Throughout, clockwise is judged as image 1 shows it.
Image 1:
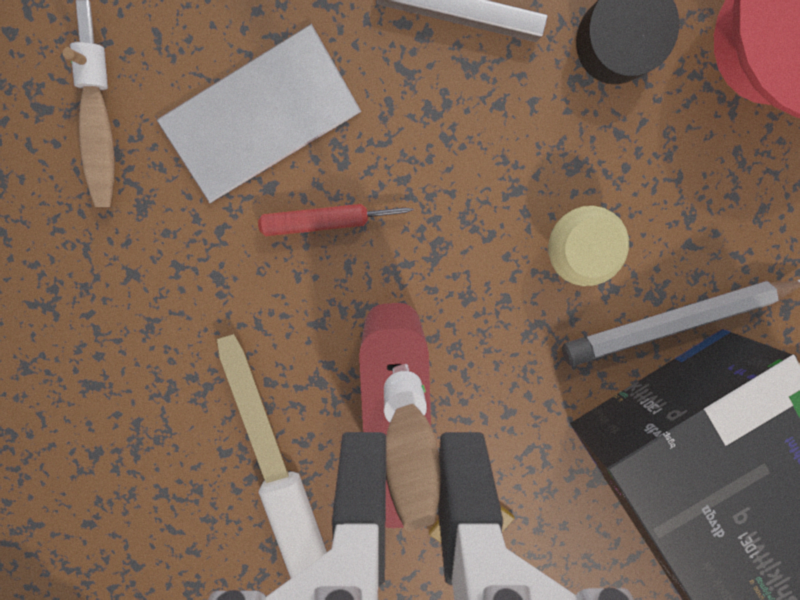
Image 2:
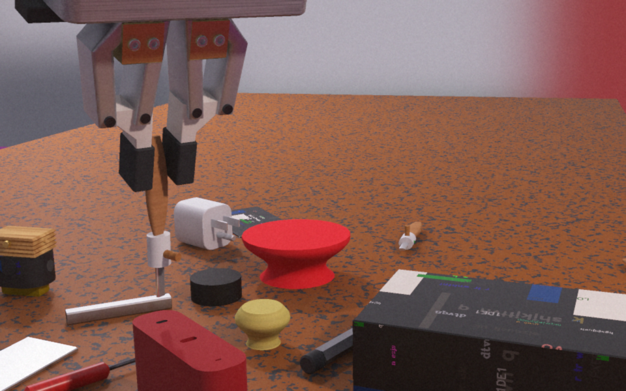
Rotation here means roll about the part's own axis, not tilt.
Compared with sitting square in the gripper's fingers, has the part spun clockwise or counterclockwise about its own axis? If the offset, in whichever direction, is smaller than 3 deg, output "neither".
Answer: counterclockwise
